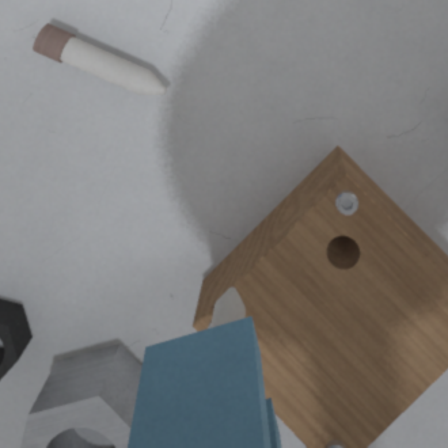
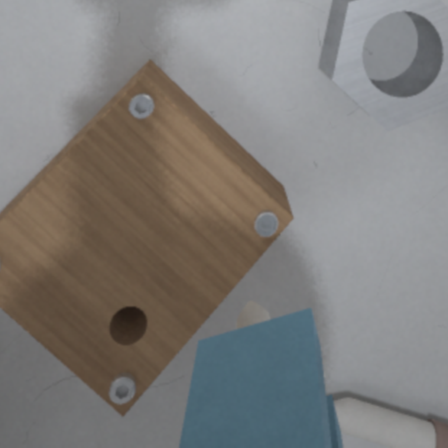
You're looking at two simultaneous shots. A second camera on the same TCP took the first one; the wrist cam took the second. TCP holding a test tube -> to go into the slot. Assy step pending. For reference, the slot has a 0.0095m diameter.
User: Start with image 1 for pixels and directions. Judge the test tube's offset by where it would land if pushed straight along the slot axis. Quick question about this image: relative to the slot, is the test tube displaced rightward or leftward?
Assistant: It's displaced leftward.
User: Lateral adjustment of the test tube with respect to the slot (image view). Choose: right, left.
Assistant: Right
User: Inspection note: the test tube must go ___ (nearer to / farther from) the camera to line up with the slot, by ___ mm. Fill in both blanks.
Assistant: Nearer to, 5.7 mm
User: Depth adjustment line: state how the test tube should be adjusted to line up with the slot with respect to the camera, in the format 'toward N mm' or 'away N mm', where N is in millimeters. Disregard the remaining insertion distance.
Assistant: toward 5.7 mm
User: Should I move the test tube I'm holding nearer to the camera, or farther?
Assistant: I should move it nearer.
